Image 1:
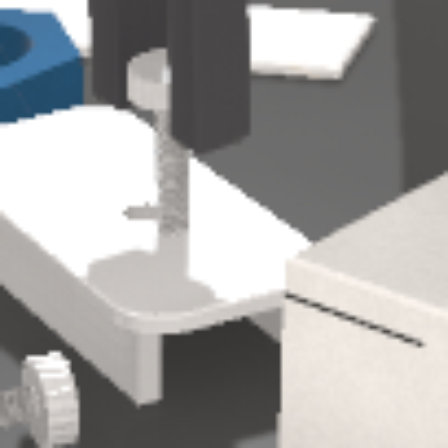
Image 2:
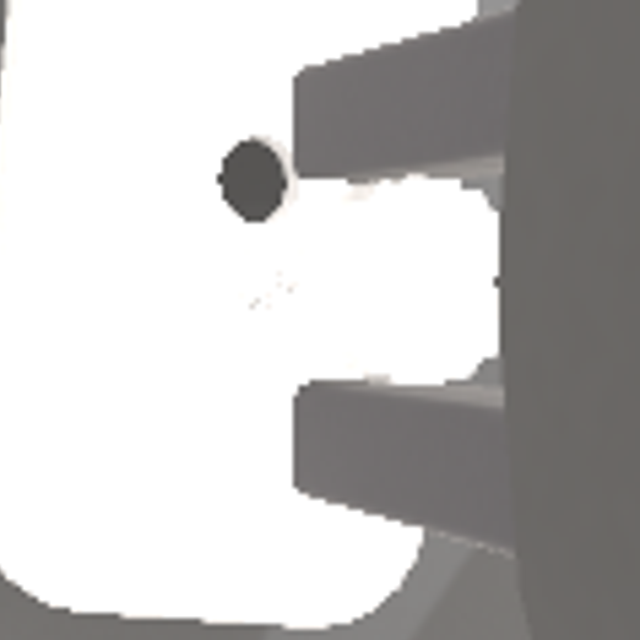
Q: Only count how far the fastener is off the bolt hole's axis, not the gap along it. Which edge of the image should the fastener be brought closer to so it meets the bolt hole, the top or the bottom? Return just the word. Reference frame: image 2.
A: top
